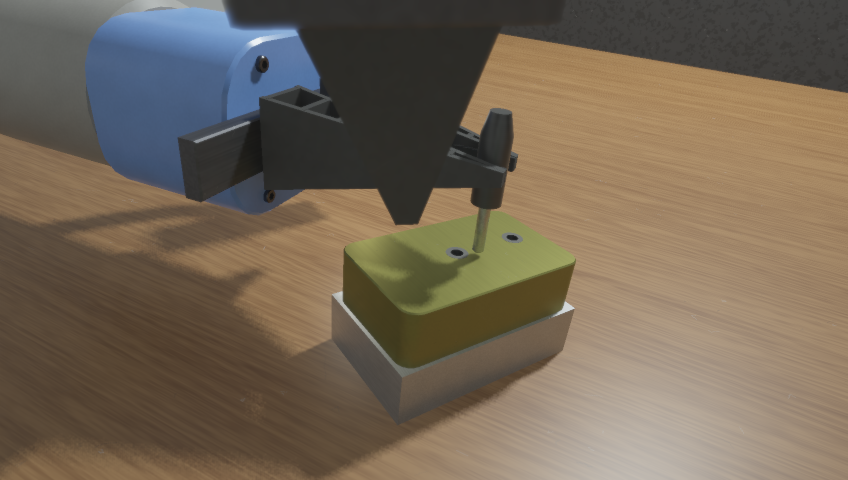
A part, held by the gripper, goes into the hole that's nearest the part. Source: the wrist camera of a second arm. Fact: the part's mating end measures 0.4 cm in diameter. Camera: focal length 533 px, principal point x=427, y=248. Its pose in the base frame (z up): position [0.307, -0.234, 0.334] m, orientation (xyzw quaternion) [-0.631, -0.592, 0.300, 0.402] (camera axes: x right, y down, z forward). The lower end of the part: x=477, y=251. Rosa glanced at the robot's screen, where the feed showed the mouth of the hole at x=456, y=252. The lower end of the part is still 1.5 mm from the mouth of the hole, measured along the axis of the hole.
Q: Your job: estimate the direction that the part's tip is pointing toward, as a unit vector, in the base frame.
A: [0.00, 0.00, -1.00]
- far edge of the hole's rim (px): x=457, y=249
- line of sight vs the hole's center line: 60°
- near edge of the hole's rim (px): x=456, y=256
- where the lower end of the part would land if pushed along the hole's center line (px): x=477, y=254
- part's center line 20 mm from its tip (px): x=486, y=196
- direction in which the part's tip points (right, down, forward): [-0.10, 0.86, 0.50]

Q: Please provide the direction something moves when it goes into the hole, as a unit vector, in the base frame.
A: [0.00, 0.00, -1.00]

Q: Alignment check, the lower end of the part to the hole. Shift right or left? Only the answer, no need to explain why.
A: left

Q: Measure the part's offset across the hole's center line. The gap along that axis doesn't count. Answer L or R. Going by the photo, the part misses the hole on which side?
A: R

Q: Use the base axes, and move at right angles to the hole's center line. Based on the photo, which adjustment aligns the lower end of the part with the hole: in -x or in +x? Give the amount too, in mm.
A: 1.0 mm -x
